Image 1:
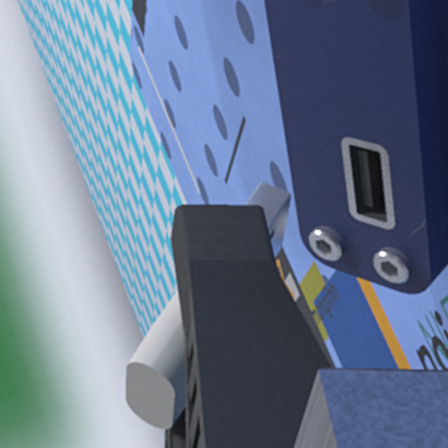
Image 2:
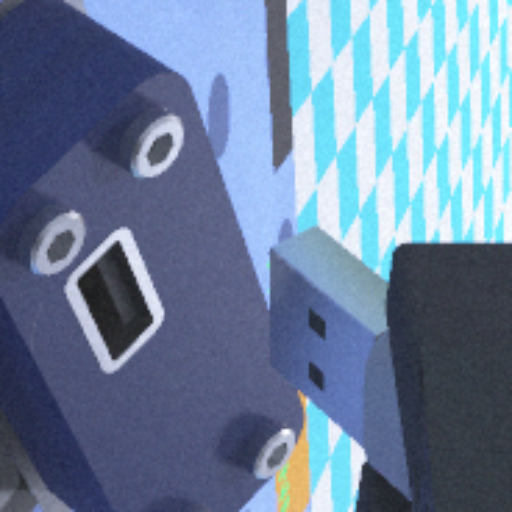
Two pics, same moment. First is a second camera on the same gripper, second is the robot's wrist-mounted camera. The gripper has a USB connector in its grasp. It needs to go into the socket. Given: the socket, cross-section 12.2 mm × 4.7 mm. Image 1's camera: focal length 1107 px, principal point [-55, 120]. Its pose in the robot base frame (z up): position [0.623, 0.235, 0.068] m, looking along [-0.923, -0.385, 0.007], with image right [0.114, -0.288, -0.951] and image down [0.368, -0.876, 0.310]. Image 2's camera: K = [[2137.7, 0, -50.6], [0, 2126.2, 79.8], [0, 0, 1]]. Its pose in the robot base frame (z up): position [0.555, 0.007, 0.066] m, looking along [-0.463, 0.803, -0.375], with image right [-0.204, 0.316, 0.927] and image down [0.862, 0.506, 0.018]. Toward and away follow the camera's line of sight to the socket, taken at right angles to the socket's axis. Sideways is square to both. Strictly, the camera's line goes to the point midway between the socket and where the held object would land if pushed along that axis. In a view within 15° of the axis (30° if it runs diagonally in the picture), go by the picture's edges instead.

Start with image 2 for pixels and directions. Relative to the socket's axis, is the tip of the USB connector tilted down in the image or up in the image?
Up
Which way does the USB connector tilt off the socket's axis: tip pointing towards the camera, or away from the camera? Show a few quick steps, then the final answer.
Tip at [291, 294]
10 mm back along its center line: [380, 370]
If it were straight, that would be at [395, 366]
The difference has a component of 8.0 px towards the camera
At about 5.91 px/mm, that's 8.0 / 5.91 = 1.4 mm
Its rear end leans asin(1.4 / 10) = 8° that way, so its tip points away from the camera
Answer: Away
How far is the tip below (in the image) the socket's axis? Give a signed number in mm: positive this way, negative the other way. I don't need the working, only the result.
-8.2
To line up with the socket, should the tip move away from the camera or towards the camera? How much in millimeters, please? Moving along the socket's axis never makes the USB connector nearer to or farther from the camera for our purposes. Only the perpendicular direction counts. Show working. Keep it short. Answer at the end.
Image 2: tip at [291, 294], socket at [115, 301]
Image 1: tip at [272, 214], socket at [368, 183]
Let g be the gap along the axis, d the offset away from image 2's camera, and s the offset downward in image 2
s ≈ -8.2 mm
In image 2 it looks 10.1 mm out along the axis: 0.86 g + 0.51 d + 0.01 s = 10.1
In image 1 it looks 11.8 mm out along the axis: 0.74 g - 0.39 d - 0.55 s = 11.8
Solving: g = 10.8 mm, d = 1.8 mm
Answer: Towards, 1.8 mm
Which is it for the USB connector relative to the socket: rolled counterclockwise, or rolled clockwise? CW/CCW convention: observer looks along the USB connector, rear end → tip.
Clockwise
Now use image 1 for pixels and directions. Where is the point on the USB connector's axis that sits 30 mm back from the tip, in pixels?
[166, 371]
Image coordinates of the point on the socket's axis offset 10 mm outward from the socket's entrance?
[328, 223]
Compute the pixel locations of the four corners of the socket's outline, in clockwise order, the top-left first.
[348, 143], [380, 151], [387, 223], [356, 213]
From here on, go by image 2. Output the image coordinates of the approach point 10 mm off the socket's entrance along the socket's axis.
[209, 371]
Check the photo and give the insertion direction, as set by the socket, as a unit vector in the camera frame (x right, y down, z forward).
[-0.64, -0.45, 0.61]
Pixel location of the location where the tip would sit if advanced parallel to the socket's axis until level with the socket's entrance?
[188, 223]
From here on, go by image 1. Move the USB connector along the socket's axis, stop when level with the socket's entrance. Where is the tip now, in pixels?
[315, 172]
